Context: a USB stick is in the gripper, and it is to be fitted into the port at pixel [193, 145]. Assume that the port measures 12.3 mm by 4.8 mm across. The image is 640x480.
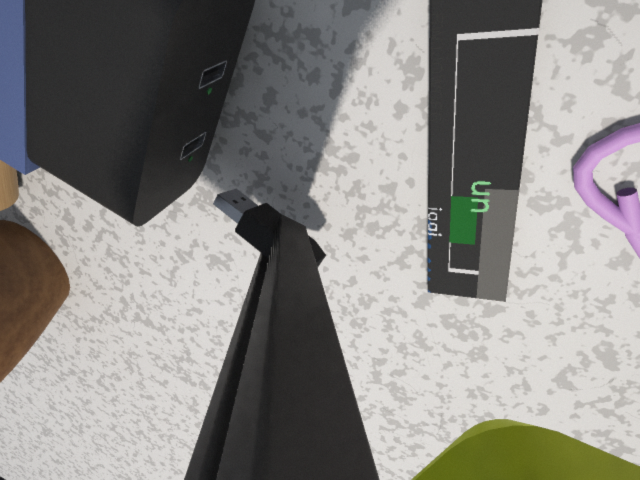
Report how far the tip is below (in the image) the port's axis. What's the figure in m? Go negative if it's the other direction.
0.009
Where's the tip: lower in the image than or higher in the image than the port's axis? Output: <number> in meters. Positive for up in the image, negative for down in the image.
-0.009
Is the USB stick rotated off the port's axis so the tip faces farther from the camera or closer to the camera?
farther
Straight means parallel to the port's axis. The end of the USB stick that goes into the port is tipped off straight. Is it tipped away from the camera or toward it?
away
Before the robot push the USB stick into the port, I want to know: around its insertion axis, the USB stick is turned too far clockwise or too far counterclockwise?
Too far clockwise
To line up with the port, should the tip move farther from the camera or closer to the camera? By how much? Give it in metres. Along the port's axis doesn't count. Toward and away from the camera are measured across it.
closer, 0.017 m
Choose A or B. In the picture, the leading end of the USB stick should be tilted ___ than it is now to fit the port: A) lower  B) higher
A
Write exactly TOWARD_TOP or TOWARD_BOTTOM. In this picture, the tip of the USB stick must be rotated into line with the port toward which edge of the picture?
TOWARD_BOTTOM
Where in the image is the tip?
[224, 195]
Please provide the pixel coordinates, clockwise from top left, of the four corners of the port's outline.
[183, 146], [205, 132], [202, 144], [180, 159]
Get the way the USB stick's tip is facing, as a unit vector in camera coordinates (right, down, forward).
[-0.78, -0.61, 0.16]
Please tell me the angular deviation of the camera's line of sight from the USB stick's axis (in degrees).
68 degrees
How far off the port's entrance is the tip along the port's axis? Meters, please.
0.013 m
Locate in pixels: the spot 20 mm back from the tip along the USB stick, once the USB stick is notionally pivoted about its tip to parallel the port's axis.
[273, 225]
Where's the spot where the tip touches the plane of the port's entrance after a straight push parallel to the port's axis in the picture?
[194, 177]
